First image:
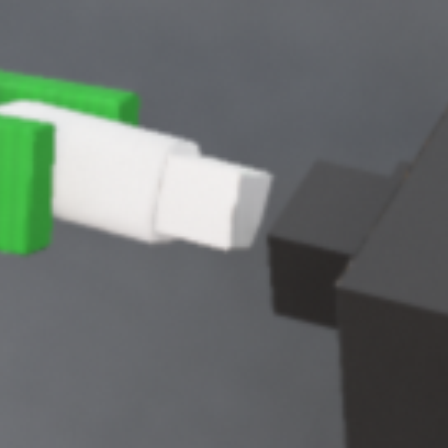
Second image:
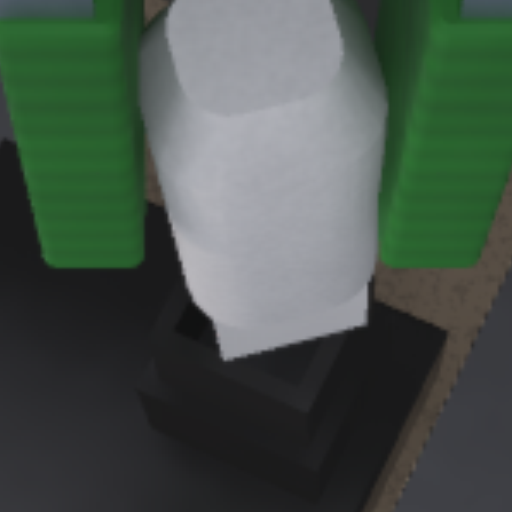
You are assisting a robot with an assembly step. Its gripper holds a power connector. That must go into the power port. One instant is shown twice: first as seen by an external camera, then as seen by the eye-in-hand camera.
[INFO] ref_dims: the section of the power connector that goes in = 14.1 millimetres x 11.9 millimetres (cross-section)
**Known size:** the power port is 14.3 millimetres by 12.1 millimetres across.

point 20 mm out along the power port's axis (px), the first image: (177, 207)
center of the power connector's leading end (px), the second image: (279, 287)
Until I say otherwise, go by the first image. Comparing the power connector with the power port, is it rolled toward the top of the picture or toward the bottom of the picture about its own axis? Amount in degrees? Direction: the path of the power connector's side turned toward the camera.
40° up
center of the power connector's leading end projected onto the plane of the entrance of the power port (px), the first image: (301, 224)
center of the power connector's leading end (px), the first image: (247, 211)
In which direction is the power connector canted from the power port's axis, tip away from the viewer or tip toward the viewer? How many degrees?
1° away
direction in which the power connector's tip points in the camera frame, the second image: [0.08, 0.24, 0.97]
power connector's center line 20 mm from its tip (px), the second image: (270, 201)
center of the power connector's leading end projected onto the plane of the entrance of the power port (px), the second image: (281, 320)
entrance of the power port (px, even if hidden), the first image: (295, 236)
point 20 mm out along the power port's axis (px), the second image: (253, 228)
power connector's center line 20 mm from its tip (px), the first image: (131, 181)
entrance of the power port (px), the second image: (261, 308)
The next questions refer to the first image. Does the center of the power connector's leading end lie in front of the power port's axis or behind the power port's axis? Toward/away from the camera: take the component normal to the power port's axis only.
behind
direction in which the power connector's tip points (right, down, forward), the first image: [0.95, 0.21, -0.24]
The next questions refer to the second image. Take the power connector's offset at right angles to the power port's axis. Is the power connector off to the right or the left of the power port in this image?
The right
